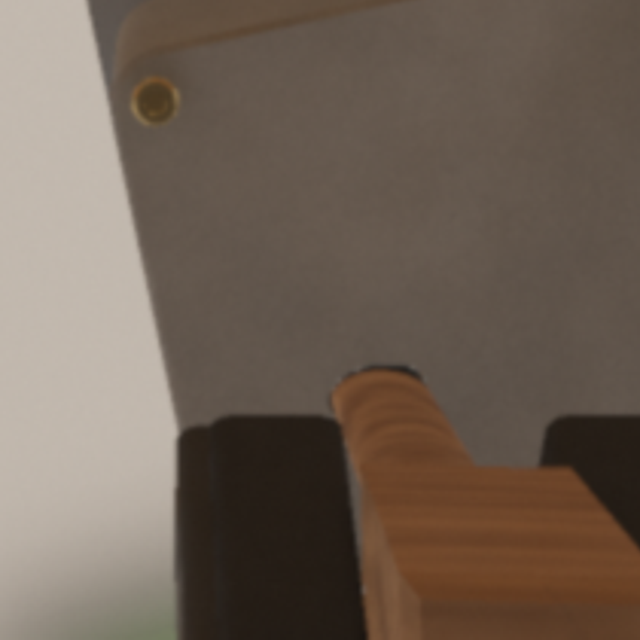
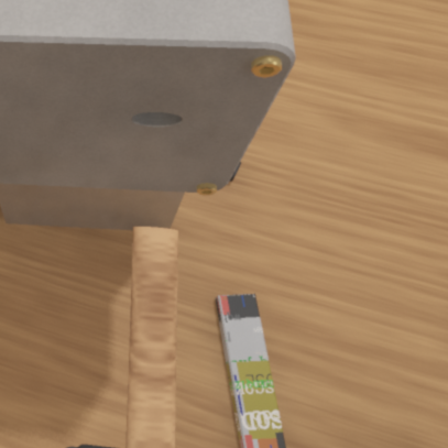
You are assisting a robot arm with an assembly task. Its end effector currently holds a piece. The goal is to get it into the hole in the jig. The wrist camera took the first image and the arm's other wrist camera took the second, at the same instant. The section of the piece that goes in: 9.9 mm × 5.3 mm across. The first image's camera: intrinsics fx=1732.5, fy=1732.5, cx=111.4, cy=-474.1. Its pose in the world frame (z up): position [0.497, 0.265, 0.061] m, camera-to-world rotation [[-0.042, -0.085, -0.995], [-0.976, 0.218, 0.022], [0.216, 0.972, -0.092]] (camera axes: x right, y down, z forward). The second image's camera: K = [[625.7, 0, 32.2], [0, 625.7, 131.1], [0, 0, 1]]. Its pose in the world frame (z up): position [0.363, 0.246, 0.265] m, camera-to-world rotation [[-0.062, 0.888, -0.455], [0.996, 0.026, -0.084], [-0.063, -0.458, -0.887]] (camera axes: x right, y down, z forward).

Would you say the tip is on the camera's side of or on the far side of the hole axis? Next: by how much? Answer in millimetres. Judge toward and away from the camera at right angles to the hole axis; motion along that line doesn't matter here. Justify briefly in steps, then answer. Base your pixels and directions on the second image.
The second image: tip at (155, 229), hole at (156, 119)
The first image: tip at (382, 399), hole at (378, 395)
Let g be the gap along the axis, d the offset away from the second image's camera, and s the offset to the right in the second image
s ≈ -0.5 mm
In the second image it looks 23.5 mm out along the axis: 0.88 g + 0.48 d = 23.5
In the first image it looks 0.5 mm out along the axis: 0.38 g - 0.92 d + 0.03 s = 0.5
Solving: g = 22.0 mm, d = 8.5 mm
Answer: Far side, 8.5 mm
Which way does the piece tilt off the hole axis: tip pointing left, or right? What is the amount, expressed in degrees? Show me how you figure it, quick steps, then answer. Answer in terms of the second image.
Tip at (155, 229)
30 mm back along its center line: (152, 377)
If it were straight, that would be at (157, 377)
The difference has a component of 5.9 px left
At about 5.15 px/mm, that's 5.9 / 5.15 = 1.1 mm
Its back end leans asin(1.1 / 30) = 2° that way, so its tip points right
Answer: Right, 2°
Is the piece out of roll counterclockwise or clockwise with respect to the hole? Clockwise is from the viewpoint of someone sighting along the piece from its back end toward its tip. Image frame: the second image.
Clockwise
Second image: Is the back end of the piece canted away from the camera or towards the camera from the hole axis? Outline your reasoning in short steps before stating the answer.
If it were straight, the piece would be seen about 71° from end-on
It's seen about 83° from end-on
Its back end leans 83 - 71 = 12° away from the camera, so its tip points towards the camera
Answer: Away
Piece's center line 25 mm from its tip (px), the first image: (410, 458)
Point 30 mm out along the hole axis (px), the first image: (419, 526)
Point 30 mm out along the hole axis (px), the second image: (158, 253)
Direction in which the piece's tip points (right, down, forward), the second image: [0.08, -0.96, 0.27]
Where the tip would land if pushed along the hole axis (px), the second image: (154, 137)
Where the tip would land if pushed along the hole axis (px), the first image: (356, 317)
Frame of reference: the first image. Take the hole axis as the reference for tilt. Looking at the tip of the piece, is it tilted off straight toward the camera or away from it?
Away
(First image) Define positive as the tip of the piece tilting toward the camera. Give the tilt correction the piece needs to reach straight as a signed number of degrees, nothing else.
11
